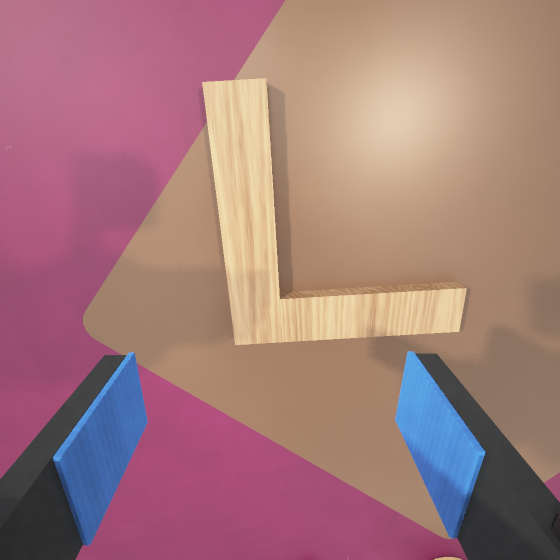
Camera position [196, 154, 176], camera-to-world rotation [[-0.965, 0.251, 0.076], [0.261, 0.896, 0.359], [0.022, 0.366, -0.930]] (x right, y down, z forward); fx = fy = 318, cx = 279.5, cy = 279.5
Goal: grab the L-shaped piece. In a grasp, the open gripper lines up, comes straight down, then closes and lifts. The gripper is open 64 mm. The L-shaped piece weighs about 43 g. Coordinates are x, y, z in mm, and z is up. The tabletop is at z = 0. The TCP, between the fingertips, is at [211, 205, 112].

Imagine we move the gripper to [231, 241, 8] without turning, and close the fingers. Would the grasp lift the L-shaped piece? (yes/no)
no

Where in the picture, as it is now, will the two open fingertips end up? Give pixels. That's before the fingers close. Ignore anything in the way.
[201, 322] and [308, 322]

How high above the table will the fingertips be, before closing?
8 mm
